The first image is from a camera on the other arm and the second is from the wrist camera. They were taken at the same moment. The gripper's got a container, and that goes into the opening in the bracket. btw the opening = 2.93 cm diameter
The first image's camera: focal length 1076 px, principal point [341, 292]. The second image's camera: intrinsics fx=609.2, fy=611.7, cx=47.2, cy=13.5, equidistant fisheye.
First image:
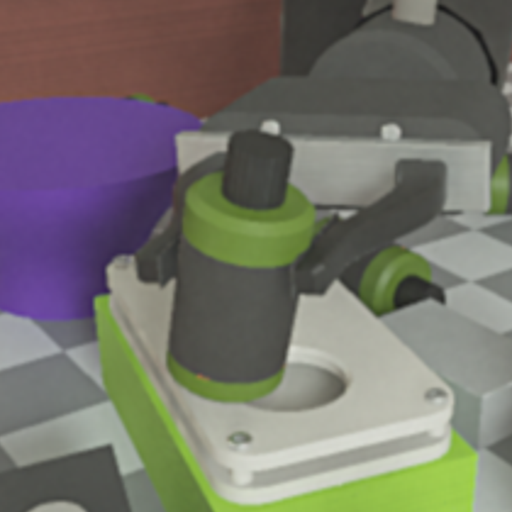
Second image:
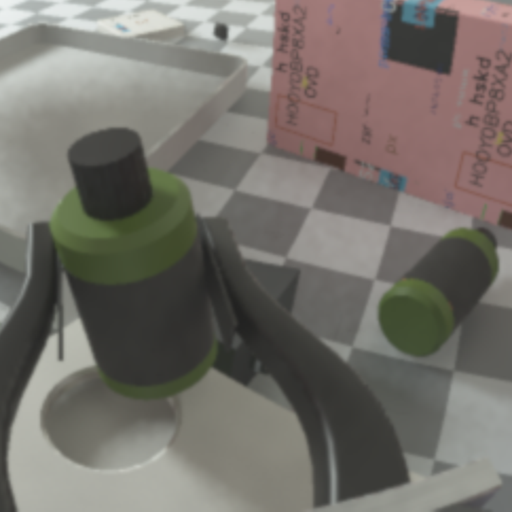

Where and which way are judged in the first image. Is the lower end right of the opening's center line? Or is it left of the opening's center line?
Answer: left
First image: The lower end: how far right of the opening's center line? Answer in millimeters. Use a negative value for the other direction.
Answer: -14.9
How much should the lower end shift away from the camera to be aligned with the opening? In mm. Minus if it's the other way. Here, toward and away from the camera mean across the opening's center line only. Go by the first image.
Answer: +6.2
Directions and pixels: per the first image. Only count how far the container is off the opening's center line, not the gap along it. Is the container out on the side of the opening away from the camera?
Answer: No
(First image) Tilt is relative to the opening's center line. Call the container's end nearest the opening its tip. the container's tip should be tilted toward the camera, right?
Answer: yes
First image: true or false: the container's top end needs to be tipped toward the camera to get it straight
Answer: false
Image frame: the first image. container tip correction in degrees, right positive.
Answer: 9
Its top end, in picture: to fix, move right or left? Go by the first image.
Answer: left
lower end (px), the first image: [224, 372]
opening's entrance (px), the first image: [287, 377]
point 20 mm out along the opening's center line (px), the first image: [287, 303]
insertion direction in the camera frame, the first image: [-0.02, 0.90, 0.43]
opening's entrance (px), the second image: [111, 414]
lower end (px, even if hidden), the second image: [158, 358]
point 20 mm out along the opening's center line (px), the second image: [110, 359]
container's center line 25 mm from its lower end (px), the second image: [138, 282]
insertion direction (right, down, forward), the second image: [0.07, 0.95, 0.29]
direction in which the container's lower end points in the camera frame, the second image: [0.26, 0.94, 0.24]
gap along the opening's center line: 5.5 mm
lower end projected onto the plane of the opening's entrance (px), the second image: [157, 373]
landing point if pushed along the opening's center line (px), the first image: [224, 392]
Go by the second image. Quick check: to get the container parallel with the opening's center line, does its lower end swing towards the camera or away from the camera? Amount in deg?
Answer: 1° away
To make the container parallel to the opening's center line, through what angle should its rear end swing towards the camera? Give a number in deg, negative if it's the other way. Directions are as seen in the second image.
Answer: +1
